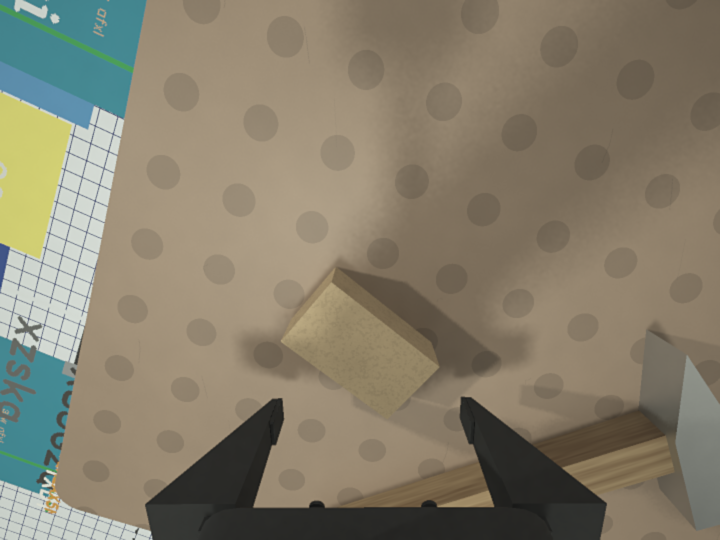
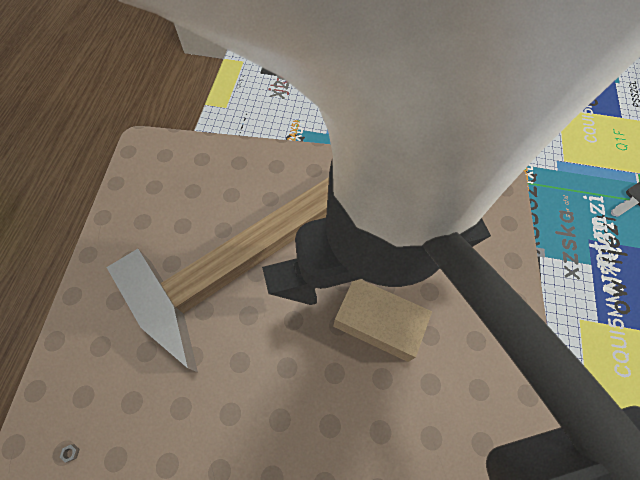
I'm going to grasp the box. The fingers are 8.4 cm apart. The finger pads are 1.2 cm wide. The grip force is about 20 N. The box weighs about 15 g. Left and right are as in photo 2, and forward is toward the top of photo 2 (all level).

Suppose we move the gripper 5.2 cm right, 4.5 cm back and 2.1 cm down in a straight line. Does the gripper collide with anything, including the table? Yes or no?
Yes
